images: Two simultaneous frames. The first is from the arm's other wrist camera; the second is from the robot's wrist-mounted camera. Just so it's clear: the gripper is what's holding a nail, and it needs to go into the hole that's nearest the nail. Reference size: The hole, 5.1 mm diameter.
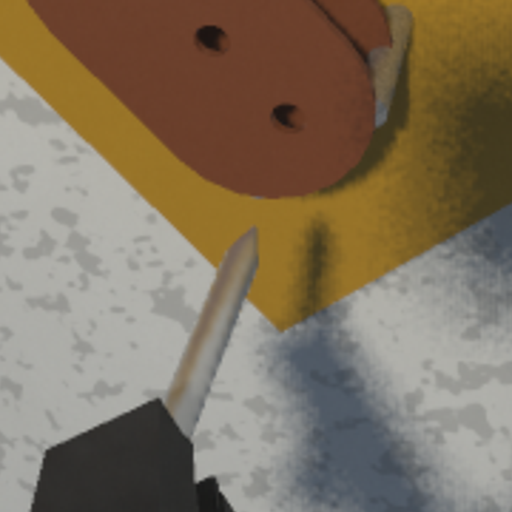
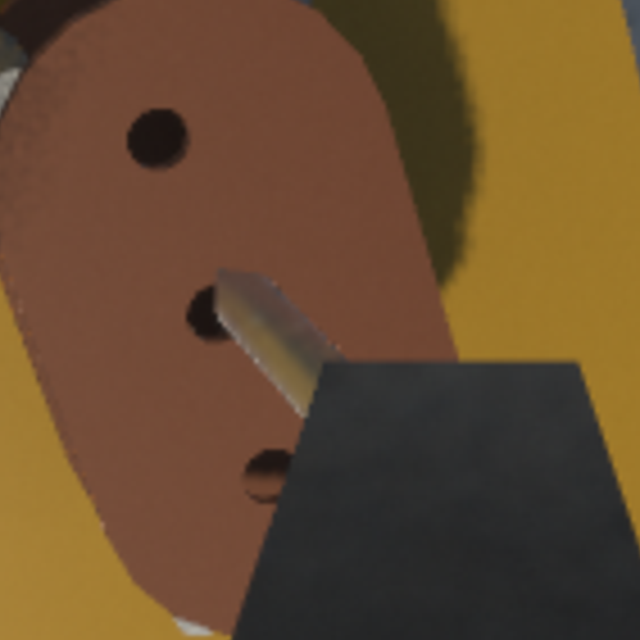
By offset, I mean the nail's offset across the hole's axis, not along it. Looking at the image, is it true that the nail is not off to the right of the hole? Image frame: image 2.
Yes
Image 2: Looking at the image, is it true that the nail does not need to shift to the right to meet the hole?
No
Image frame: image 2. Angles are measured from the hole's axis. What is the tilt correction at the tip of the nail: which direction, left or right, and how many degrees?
Right, 2°
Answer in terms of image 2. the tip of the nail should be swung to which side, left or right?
right
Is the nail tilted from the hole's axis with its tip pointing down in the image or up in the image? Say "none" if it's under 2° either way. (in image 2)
none
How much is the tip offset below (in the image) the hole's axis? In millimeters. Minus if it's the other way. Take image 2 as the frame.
1.4
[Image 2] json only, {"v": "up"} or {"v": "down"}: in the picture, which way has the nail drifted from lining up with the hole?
{"v": "down"}
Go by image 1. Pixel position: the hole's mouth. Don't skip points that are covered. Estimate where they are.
(288, 119)
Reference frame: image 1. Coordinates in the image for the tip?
(254, 227)
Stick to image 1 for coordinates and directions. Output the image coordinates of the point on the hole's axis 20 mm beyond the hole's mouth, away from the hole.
(257, 203)
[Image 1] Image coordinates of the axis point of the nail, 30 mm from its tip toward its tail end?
(186, 395)
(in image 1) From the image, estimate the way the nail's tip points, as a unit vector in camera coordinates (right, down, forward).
[0.32, -0.54, 0.78]
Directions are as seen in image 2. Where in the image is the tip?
(219, 272)
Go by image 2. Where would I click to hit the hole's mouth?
(158, 139)
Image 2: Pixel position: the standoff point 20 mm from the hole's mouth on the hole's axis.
(222, 215)
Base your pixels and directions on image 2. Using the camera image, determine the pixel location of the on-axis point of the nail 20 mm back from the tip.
(312, 374)
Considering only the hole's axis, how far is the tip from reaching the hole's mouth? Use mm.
27.8 mm
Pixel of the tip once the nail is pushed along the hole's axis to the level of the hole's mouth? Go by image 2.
(131, 159)
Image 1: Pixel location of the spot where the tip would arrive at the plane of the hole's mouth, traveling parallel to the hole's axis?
(297, 106)
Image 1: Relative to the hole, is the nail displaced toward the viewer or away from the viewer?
Toward the viewer
